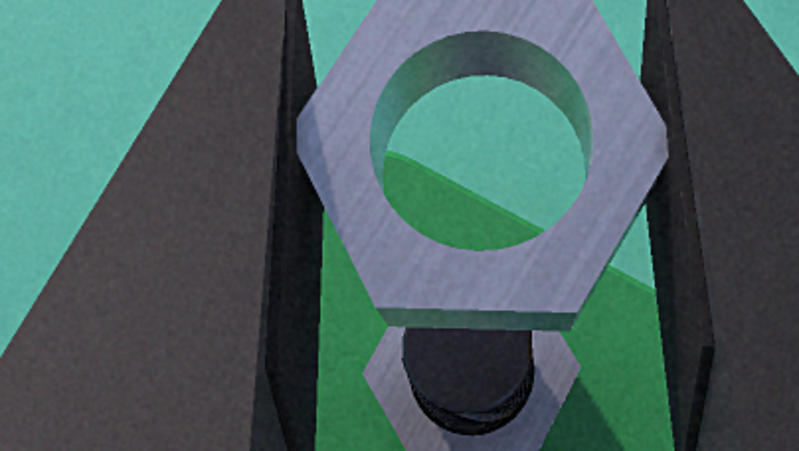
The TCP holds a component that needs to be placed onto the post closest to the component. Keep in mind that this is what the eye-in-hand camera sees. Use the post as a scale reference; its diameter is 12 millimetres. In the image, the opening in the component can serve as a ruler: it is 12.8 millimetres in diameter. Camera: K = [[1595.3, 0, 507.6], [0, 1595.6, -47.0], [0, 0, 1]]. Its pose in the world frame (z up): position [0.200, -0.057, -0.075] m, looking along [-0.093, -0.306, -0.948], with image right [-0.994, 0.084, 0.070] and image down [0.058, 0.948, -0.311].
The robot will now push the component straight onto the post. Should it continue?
No. Move the component 2.0 mm left and 5.4 mm down in the image. Then slide it straight on.
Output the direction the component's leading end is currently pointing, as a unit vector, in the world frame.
[-0.07, 0.02, -1.00]
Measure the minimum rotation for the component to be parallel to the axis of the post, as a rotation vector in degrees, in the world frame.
[1, 0, 0]
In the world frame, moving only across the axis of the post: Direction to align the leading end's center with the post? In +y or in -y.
+y
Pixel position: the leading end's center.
(484, 173)
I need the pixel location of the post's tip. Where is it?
(467, 345)
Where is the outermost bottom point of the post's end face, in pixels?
(466, 412)
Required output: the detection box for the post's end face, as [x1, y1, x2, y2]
[402, 280, 531, 412]
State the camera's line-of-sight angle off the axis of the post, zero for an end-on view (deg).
7 deg
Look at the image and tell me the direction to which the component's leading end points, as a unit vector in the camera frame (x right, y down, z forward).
[0.00, 0.33, 0.94]
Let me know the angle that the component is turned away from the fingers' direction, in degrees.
68 deg
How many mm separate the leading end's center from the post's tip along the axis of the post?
Can't tell exactly when looking along the axis: roughly 36 to 51 mm. A look from the side would settle it.
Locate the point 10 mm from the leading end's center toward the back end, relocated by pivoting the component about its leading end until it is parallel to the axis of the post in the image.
(482, 135)
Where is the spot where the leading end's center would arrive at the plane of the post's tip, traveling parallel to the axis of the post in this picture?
(489, 283)
